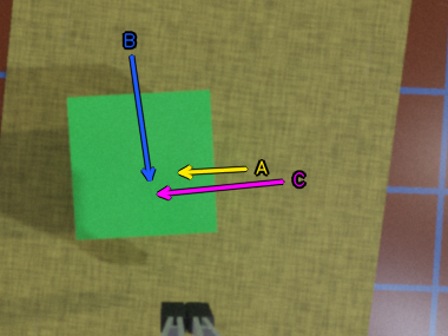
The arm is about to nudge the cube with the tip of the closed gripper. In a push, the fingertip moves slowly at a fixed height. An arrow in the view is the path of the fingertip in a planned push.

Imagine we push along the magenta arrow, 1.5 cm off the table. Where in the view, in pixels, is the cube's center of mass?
[146, 169]

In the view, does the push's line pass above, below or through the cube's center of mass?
Below it

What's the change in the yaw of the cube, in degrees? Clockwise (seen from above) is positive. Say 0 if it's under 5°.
23
